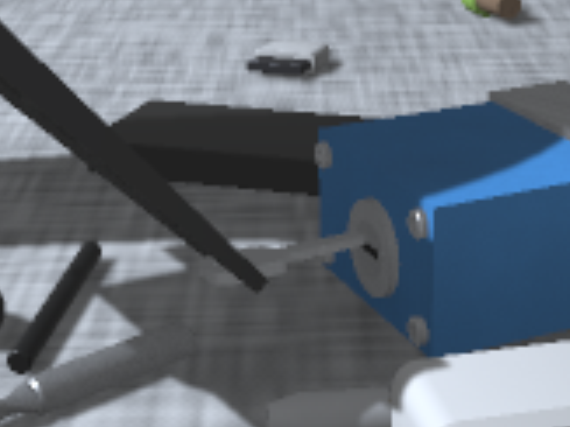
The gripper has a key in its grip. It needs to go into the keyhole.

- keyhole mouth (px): (369, 249)
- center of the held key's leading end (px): (363, 238)
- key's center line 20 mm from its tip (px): (288, 255)
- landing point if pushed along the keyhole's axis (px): (364, 238)
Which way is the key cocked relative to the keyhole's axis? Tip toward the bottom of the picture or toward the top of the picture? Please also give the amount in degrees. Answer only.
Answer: 2° up
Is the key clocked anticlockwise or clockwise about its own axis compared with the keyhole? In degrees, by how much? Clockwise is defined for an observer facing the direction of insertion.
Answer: Can't tell exactly from this view: somewhere between 30° clockwise and 16° anticlockwise. I'd look again from closer, or from another side.
